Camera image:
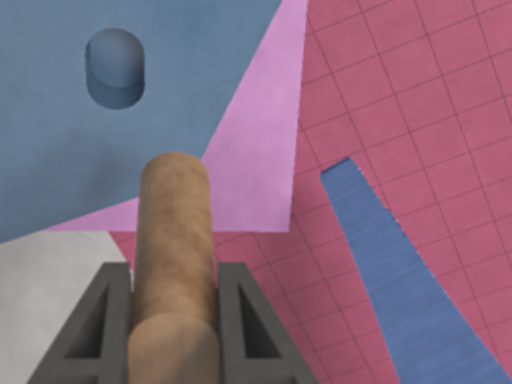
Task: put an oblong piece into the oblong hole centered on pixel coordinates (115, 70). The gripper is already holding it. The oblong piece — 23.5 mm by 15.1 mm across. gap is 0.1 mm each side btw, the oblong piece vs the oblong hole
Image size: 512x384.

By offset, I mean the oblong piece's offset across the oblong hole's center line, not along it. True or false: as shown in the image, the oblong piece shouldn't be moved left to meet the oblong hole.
False
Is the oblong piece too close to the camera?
No.
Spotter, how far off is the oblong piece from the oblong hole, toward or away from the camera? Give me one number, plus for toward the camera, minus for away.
-8 mm
